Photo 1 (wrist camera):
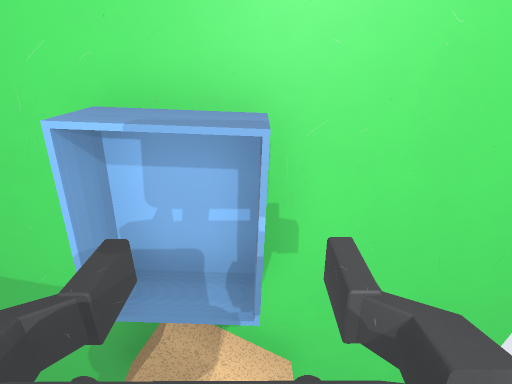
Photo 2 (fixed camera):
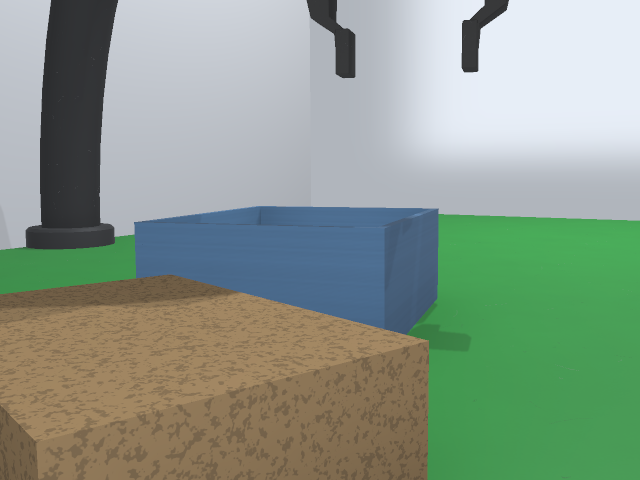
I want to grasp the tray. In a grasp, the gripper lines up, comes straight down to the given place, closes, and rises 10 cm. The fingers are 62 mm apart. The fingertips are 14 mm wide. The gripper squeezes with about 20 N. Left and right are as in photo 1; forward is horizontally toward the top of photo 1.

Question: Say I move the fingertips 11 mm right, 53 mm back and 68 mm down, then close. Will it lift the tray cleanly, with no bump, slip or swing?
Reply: No
